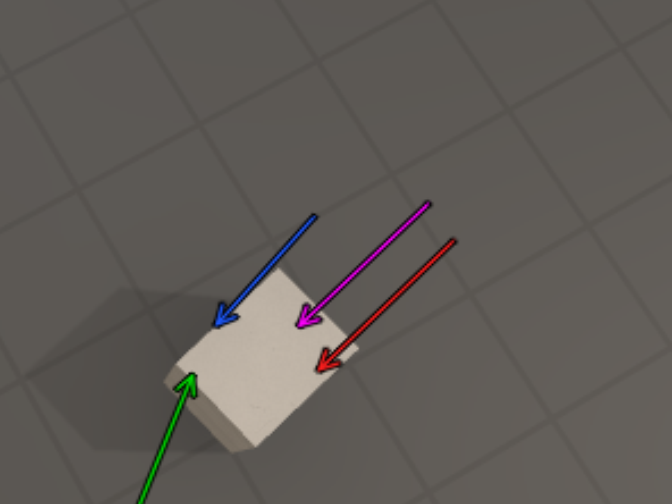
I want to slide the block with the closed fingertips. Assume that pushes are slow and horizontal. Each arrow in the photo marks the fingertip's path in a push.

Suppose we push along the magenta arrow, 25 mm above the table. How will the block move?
It slides along with almost no turn.
